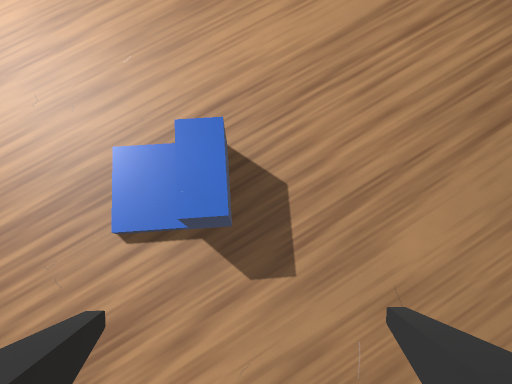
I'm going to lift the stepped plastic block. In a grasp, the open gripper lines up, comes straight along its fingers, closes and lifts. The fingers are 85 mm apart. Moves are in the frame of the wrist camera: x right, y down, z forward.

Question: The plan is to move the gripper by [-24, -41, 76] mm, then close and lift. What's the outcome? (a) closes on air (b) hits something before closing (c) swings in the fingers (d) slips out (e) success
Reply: a
